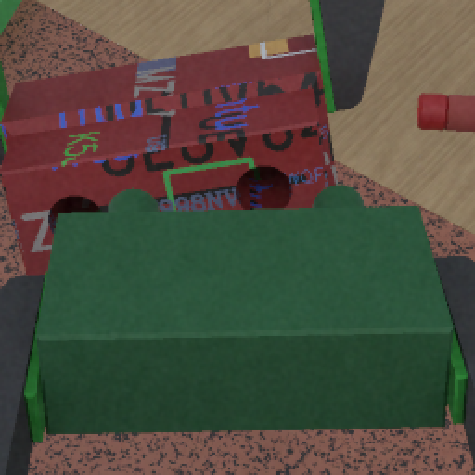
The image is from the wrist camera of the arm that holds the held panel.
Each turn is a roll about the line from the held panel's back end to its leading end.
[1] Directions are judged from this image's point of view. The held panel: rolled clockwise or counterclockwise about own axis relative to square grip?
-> clockwise
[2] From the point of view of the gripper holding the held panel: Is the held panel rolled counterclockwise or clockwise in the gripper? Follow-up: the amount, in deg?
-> 2° clockwise
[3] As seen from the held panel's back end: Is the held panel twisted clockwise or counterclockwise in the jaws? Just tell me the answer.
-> clockwise
